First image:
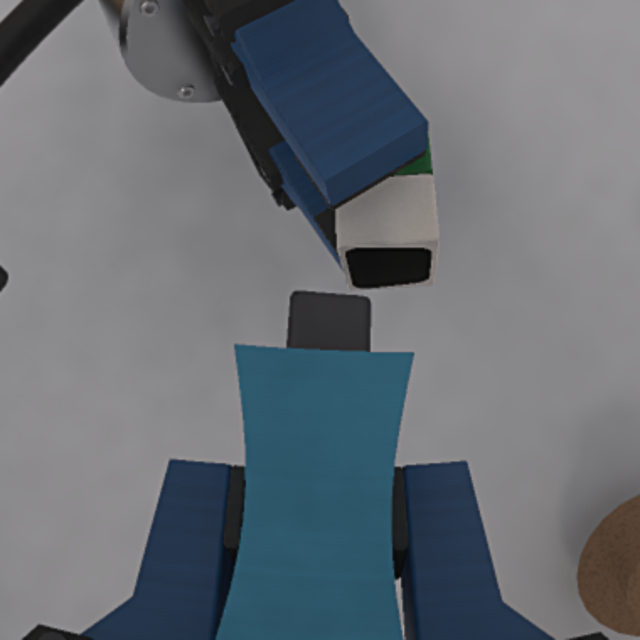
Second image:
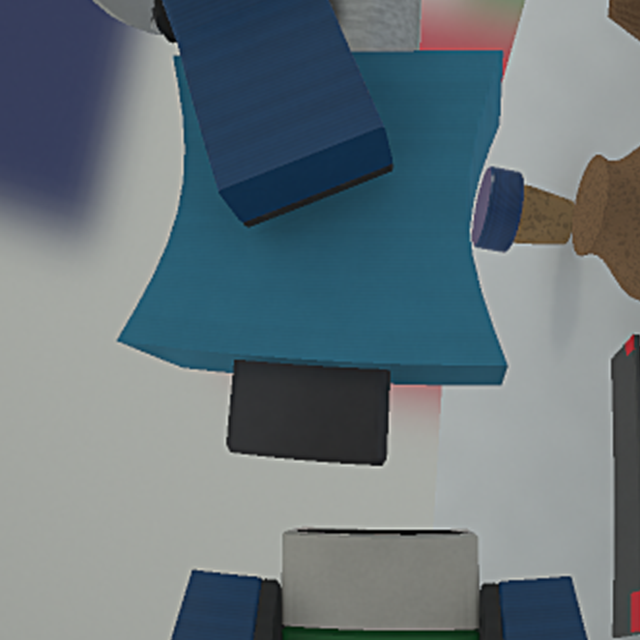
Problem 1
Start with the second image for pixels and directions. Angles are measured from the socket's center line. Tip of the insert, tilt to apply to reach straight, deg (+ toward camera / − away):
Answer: 3°
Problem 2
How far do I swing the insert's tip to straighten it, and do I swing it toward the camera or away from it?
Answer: 3°, toward the camera
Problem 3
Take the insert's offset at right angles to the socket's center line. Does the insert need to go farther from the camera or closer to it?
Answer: Farther from the camera, by 9.6 mm.
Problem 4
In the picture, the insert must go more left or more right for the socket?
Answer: More right
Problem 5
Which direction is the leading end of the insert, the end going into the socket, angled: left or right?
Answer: left
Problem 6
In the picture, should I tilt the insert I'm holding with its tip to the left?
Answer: No
